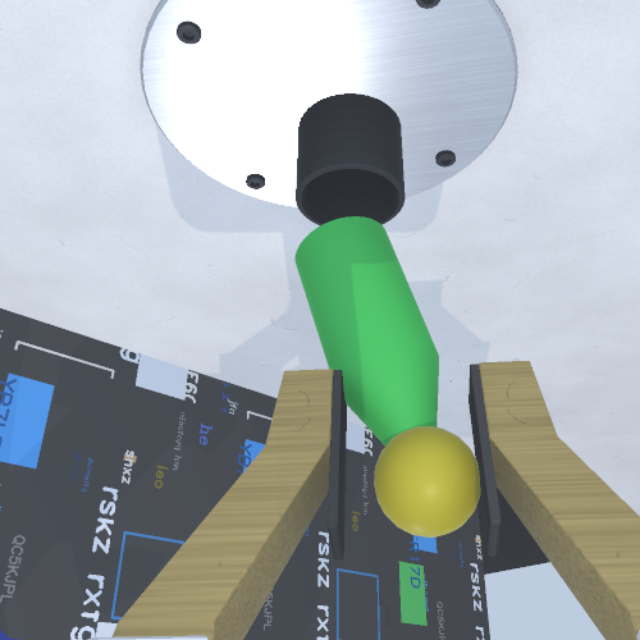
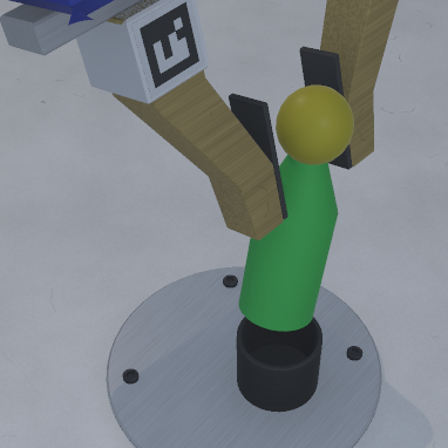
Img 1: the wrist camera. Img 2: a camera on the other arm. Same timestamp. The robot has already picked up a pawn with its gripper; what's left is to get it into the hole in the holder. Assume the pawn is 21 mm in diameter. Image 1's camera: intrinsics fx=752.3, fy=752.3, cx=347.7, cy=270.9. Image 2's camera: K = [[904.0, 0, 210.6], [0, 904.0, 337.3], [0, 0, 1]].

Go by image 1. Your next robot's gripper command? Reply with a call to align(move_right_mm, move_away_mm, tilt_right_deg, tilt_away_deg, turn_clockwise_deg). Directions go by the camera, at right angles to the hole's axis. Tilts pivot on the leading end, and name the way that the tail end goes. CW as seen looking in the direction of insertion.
align(2.1, 0.0, -16, 5, 0)
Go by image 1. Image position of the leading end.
(341, 248)
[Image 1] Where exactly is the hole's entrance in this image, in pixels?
(350, 200)
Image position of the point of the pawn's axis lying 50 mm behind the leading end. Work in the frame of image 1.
(417, 454)
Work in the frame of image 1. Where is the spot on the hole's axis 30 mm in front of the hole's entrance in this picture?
(351, 316)
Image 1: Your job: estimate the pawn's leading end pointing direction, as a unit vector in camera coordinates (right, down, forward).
[-0.28, -0.76, 0.59]
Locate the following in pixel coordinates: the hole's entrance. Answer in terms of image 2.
(279, 335)
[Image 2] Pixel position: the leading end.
(275, 309)
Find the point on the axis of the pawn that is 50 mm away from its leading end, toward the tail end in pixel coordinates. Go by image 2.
(310, 144)
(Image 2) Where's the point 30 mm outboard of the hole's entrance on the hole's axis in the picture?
(283, 264)
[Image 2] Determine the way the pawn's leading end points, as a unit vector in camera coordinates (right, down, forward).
[-0.13, 0.79, 0.60]
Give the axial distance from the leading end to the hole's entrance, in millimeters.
13.1 mm
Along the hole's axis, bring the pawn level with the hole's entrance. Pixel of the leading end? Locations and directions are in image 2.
(274, 338)
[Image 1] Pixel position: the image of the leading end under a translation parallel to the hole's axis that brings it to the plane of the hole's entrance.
(341, 200)
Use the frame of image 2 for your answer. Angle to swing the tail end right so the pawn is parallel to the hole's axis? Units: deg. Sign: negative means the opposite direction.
-7
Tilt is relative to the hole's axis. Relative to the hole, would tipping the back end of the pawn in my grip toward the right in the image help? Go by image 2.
No
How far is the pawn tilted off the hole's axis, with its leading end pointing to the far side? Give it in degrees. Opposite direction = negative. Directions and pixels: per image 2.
-15
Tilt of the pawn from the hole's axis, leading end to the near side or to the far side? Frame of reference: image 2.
Near side
